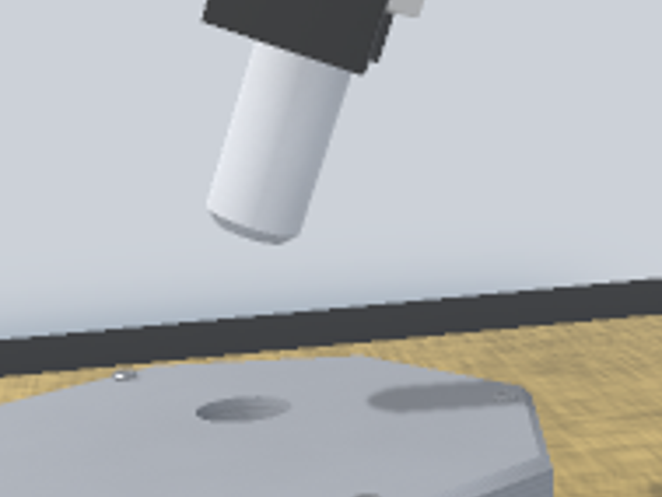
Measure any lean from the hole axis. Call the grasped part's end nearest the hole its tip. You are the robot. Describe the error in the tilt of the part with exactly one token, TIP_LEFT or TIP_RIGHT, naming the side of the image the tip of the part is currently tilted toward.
TIP_LEFT
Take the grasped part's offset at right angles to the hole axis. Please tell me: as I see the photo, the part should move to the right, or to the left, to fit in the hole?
To the left
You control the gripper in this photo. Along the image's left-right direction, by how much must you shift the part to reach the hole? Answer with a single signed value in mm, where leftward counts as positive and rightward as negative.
+3.1 mm
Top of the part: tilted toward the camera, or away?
Toward
